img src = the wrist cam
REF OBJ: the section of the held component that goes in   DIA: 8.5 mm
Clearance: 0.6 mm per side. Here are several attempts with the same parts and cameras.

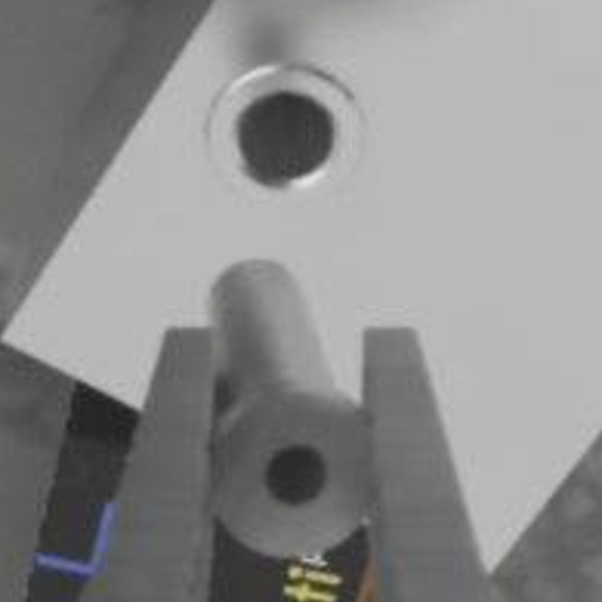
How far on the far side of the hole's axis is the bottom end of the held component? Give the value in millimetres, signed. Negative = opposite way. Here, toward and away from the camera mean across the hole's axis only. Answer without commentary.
3
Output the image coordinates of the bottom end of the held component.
[255, 307]
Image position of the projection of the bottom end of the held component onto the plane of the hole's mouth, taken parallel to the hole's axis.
[261, 162]
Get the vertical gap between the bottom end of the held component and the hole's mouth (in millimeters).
25 mm

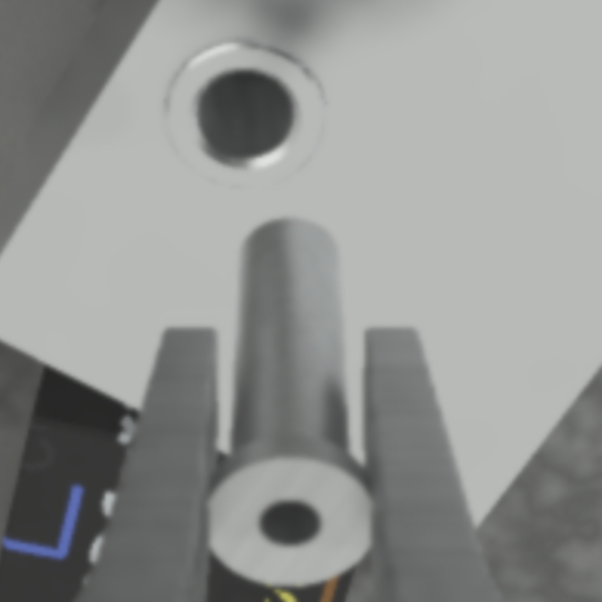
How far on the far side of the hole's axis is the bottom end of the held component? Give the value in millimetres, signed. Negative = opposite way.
0
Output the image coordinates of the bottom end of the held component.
[289, 259]
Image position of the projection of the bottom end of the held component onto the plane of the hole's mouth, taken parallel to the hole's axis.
[290, 123]
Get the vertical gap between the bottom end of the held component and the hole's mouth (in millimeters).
25 mm

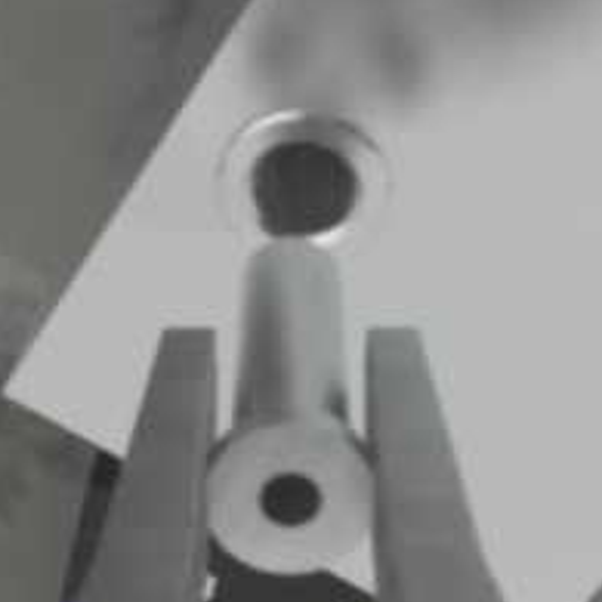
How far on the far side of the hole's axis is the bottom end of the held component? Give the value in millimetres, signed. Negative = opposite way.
2
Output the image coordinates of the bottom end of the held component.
[291, 283]
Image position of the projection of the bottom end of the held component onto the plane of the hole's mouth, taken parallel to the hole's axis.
[302, 211]
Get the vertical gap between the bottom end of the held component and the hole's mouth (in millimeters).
12 mm

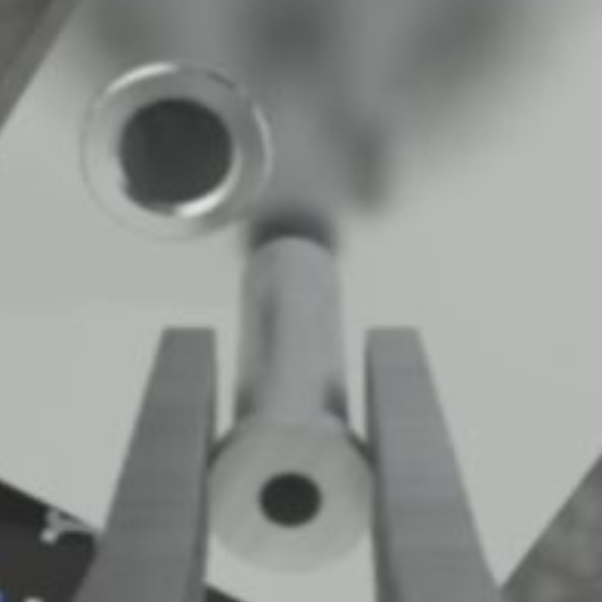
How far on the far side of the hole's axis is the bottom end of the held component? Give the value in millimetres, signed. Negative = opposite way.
10
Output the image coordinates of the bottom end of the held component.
[291, 283]
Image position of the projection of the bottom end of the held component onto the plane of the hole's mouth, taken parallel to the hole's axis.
[291, 274]
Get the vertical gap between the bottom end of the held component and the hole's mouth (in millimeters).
2 mm

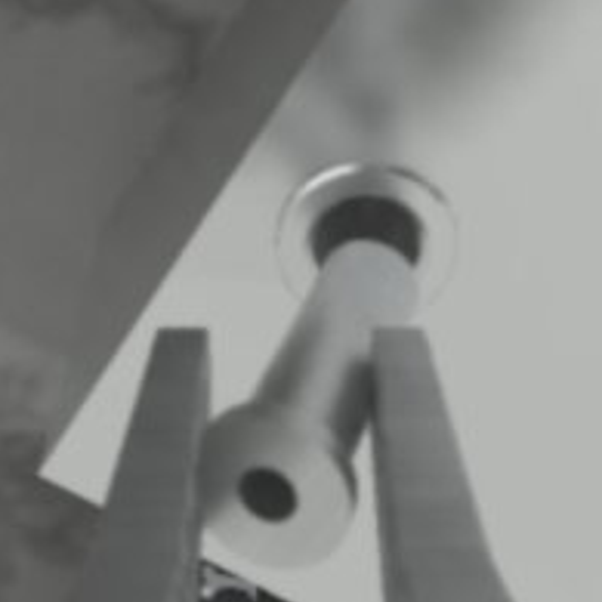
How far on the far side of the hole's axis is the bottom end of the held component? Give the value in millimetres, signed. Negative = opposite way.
0
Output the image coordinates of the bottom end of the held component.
[370, 287]
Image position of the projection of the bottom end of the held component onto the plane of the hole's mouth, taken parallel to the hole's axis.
[366, 250]
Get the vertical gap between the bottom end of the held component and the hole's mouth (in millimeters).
6 mm

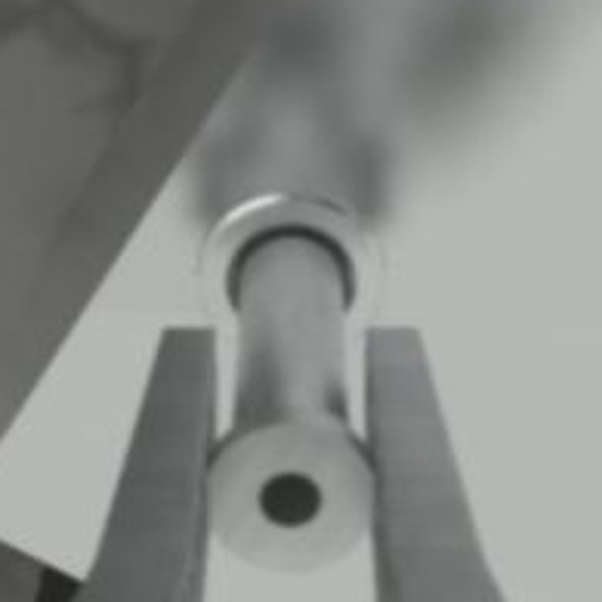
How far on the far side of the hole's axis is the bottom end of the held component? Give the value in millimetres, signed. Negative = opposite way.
0
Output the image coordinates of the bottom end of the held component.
[291, 283]
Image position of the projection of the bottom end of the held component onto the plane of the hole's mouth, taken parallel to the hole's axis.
[291, 282]
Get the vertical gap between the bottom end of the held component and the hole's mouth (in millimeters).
0 mm

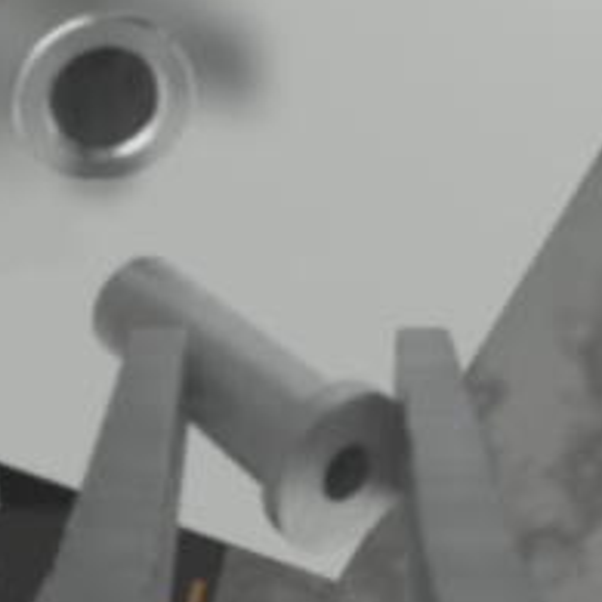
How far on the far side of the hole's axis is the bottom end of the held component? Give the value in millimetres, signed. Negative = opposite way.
12
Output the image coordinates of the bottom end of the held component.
[137, 305]
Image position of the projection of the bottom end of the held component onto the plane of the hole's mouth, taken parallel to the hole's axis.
[116, 230]
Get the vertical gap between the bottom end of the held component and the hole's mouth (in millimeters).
13 mm

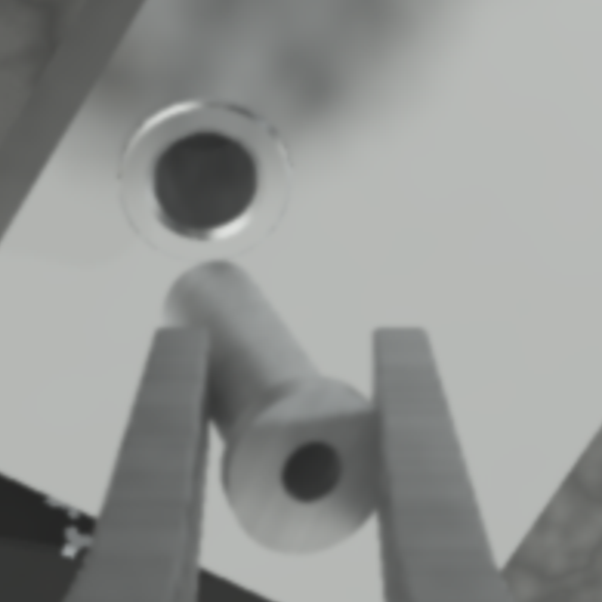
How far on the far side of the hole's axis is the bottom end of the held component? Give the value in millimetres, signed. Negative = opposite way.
5
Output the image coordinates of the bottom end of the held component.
[212, 309]
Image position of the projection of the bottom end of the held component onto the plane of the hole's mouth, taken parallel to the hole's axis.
[210, 234]
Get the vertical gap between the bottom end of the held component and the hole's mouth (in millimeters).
14 mm
